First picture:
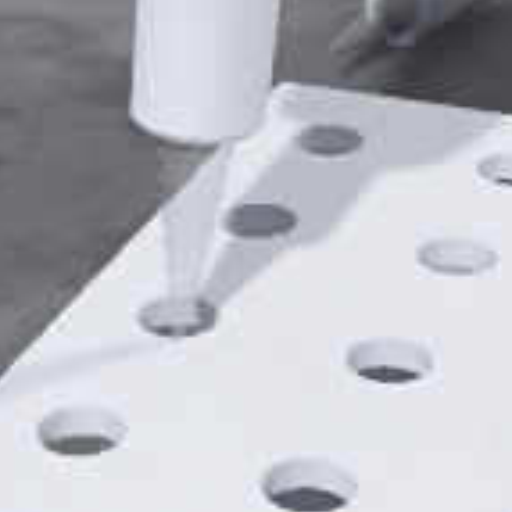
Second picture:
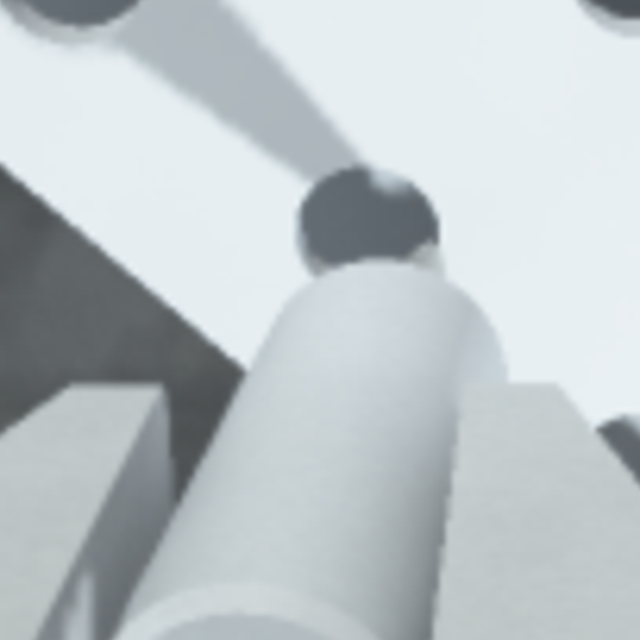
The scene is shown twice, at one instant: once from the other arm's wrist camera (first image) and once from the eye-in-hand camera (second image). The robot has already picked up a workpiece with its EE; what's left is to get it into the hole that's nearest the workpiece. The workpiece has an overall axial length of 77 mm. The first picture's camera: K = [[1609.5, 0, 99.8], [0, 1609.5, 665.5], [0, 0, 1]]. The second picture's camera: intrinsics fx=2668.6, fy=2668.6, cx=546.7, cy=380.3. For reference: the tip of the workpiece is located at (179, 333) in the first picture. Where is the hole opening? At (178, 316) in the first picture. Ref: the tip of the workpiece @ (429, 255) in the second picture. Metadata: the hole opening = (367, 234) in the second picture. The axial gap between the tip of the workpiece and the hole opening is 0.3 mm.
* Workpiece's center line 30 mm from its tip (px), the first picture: (200, 89)
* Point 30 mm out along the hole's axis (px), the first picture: (176, 83)
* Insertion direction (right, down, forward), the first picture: [0.04, 0.74, 0.67]
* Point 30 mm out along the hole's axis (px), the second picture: (335, 423)
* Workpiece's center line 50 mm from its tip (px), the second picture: (333, 520)
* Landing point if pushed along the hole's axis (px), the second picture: (429, 254)
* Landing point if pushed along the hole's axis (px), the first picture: (179, 335)
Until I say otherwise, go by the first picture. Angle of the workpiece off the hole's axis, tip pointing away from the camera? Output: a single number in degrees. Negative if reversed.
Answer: -5.4
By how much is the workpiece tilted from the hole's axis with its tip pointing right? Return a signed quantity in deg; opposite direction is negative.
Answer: -5.0
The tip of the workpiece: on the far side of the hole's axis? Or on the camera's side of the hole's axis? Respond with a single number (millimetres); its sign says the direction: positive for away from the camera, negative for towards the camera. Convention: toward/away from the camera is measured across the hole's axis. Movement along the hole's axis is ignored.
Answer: -4.7
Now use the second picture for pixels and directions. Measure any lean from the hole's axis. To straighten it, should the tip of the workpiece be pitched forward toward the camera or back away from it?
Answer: The tip should be pitched forward toward the camera.
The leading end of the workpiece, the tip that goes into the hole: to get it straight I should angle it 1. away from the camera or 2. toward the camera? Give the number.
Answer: 2
